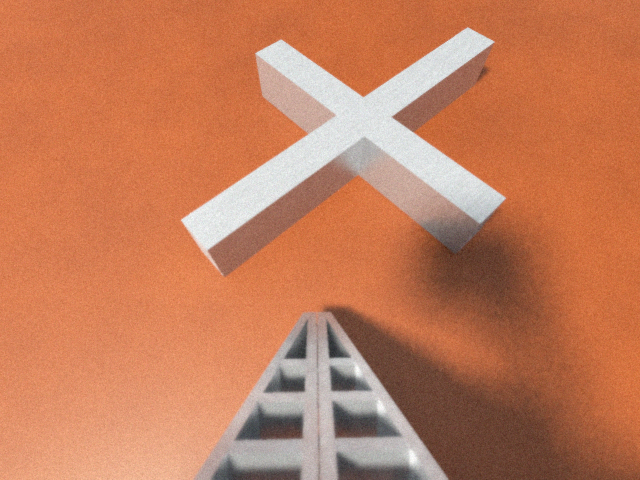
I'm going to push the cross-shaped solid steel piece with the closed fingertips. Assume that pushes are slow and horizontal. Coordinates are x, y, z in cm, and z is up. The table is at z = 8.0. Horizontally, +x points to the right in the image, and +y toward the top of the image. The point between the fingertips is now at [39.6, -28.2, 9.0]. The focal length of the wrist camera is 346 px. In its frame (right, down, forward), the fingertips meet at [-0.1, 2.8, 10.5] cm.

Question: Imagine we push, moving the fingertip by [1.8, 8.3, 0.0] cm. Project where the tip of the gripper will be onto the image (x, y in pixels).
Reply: [361, 131]

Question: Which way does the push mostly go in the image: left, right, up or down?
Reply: up

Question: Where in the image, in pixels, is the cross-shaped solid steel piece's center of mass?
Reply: [360, 137]

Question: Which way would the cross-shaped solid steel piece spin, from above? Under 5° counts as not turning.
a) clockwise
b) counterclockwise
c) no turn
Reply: c
